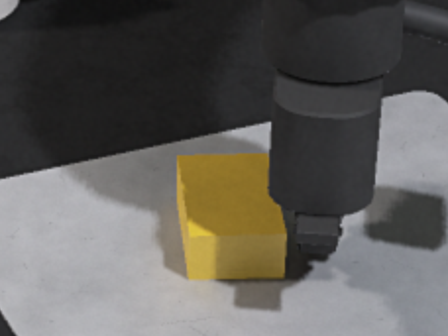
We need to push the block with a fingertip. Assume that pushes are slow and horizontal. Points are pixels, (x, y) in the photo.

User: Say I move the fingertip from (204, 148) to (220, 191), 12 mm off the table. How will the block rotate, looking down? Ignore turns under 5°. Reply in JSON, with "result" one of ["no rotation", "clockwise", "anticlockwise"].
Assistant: {"result": "no rotation"}
